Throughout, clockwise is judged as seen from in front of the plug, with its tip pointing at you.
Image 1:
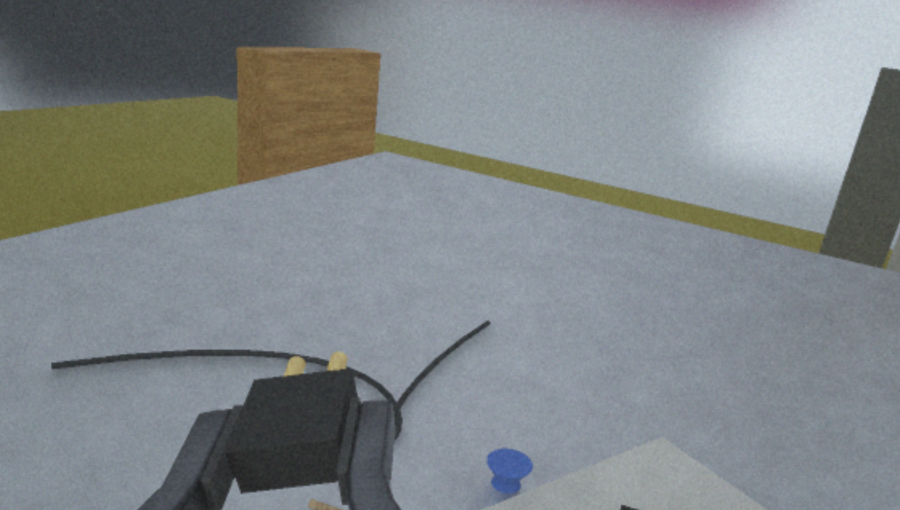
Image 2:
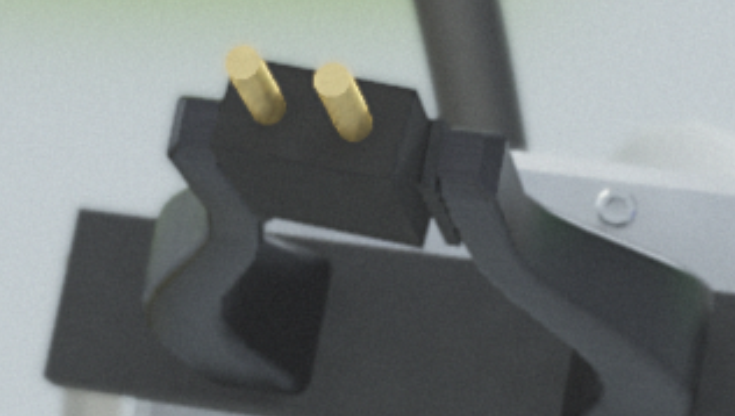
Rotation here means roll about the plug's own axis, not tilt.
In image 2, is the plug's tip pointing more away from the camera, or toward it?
toward

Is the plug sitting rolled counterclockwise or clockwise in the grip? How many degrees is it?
clockwise, 4 degrees

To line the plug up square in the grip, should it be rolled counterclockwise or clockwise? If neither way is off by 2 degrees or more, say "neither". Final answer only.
counterclockwise
